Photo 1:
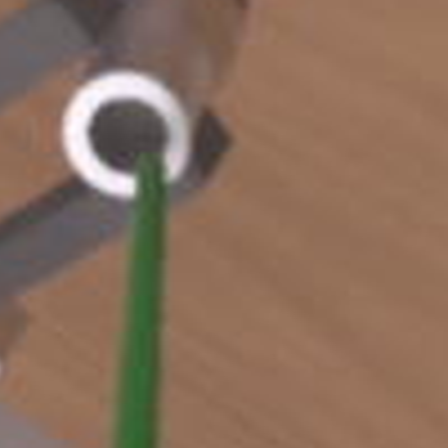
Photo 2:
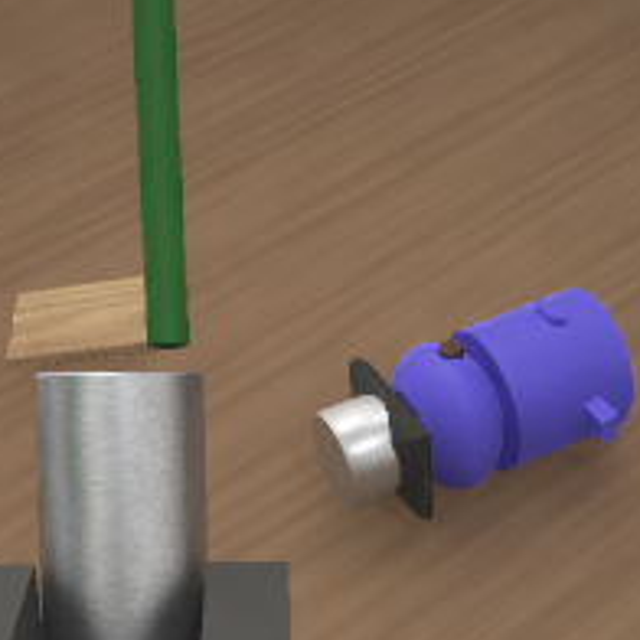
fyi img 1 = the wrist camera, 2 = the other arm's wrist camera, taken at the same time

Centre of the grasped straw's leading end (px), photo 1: (151,171)
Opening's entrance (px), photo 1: (127,136)
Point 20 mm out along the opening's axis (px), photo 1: (112,185)
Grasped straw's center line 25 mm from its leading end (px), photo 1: (148,218)
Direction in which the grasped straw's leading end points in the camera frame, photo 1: [-0.06, -0.46, 0.88]
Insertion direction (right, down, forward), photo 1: [0.02, -0.55, 0.83]
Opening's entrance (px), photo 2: (119,372)
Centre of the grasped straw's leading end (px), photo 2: (168,345)
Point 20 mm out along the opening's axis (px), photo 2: (113,190)
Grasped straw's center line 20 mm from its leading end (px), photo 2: (160,168)
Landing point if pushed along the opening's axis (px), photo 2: (168,372)
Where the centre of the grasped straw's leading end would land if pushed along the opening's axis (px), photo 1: (153,163)
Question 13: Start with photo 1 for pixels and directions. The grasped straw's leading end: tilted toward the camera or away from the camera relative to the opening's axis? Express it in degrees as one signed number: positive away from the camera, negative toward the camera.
7
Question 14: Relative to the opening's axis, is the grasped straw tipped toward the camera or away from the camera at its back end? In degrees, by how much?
7 degrees toward
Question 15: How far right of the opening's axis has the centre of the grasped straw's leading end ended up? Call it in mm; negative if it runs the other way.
4.8
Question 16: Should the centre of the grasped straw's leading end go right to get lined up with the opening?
No
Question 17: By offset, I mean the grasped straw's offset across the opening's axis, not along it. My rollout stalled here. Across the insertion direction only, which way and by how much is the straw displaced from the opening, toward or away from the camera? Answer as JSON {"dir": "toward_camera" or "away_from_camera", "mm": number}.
{"dir": "away_from_camera", "mm": 3.0}
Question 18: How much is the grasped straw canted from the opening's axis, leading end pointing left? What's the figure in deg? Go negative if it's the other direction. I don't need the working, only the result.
3
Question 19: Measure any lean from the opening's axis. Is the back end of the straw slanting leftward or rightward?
It slants rightward.
